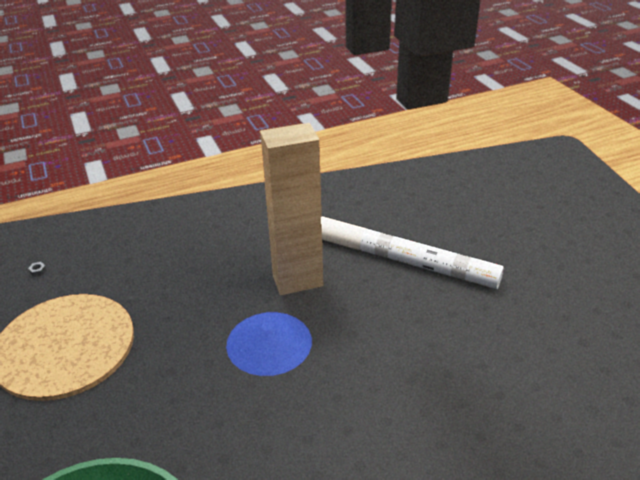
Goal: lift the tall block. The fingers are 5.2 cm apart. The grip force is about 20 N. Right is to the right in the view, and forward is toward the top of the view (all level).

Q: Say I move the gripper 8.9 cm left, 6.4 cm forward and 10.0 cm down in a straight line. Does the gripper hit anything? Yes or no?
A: Yes
